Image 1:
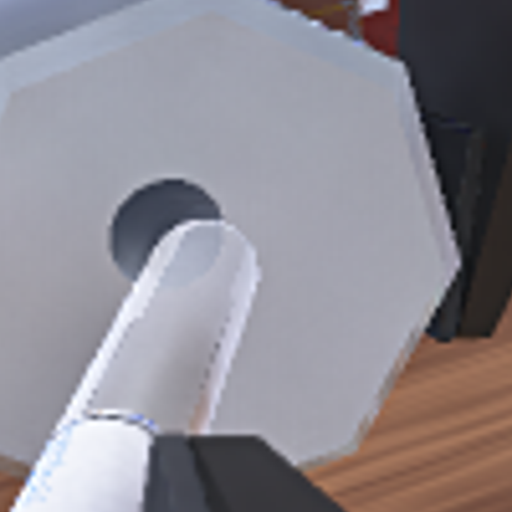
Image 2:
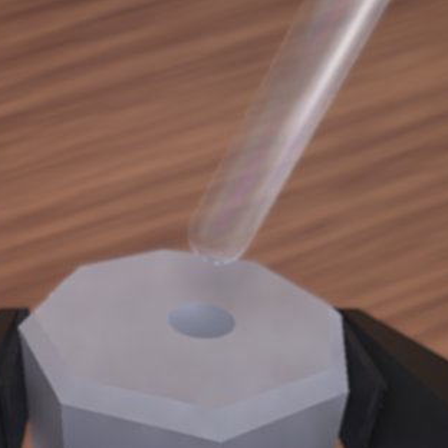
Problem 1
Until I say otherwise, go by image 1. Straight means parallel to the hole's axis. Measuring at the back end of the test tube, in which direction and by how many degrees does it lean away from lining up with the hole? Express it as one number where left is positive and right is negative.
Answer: +24°
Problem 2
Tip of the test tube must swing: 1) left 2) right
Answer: 1
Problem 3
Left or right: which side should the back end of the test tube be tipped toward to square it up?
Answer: Right
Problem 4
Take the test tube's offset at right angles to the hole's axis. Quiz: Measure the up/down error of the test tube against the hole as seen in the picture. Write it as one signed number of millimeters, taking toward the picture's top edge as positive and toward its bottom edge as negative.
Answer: +1 mm
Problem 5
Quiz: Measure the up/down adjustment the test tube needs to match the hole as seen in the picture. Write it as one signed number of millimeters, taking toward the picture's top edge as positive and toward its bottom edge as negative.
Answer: -1 mm
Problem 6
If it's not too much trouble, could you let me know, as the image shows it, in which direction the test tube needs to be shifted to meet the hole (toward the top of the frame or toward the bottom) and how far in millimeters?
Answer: Toward the bottom of the frame, 1 mm
